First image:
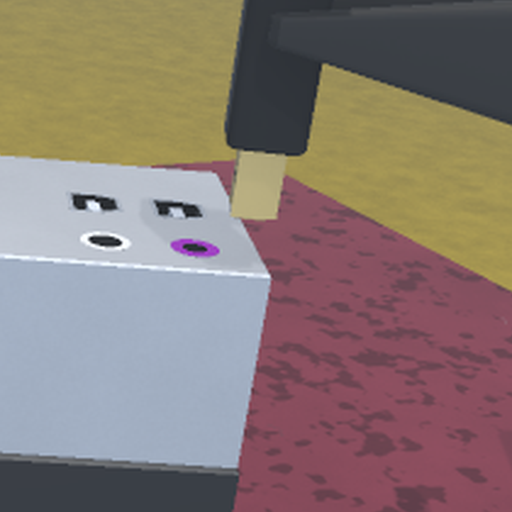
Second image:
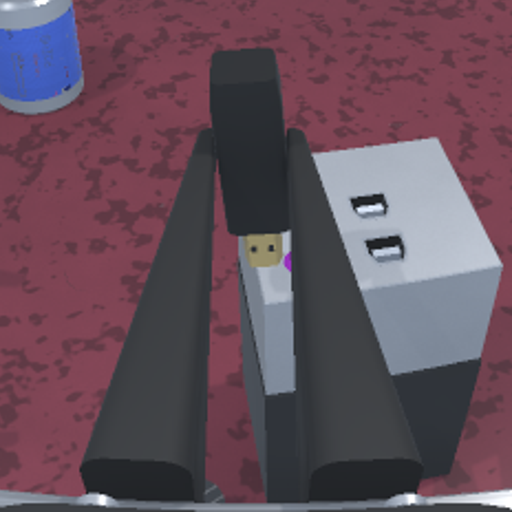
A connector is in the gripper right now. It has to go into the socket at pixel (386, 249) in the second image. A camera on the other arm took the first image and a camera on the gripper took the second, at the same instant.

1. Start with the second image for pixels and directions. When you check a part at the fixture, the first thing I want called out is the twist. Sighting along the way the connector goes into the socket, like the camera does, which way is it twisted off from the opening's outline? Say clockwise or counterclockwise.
clockwise
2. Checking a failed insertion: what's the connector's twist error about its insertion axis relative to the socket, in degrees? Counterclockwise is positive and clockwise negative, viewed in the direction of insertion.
-8°
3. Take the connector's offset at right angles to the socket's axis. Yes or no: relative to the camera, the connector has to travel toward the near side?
No
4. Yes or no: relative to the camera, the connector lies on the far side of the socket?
No
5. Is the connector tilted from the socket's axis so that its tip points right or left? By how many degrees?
Right, 4°
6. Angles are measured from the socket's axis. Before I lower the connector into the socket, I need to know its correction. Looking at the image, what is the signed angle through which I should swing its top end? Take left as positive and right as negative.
-4°
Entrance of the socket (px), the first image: [178, 209]
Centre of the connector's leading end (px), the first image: [252, 211]
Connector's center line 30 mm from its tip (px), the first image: [283, 26]
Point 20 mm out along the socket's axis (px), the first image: [194, 100]
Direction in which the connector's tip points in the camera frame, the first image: [-0.08, 0.87, 0.48]
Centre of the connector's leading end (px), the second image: [264, 255]
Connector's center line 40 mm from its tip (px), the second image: [247, 105]
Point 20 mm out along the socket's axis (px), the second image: [393, 185]
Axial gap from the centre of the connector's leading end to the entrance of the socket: 10 mm
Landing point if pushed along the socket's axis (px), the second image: [265, 287]
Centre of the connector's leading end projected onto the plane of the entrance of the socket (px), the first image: [242, 271]
